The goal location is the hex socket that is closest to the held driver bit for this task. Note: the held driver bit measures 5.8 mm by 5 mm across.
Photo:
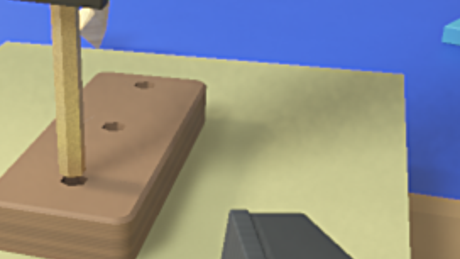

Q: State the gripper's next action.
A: Move the held driver bit 0.5 mm towards the camera. Then push it straight in.

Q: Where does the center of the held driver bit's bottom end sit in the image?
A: (72,172)

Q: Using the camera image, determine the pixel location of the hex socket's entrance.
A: (73,180)

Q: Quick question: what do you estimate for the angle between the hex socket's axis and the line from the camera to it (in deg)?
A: 63 deg

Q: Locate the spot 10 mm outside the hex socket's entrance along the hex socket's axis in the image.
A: (72,137)

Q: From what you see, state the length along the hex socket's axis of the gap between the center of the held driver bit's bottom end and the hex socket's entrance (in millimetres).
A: 1.5 mm

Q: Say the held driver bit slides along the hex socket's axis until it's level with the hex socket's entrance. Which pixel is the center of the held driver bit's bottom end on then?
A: (72,179)

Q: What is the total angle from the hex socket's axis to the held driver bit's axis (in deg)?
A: 1 deg
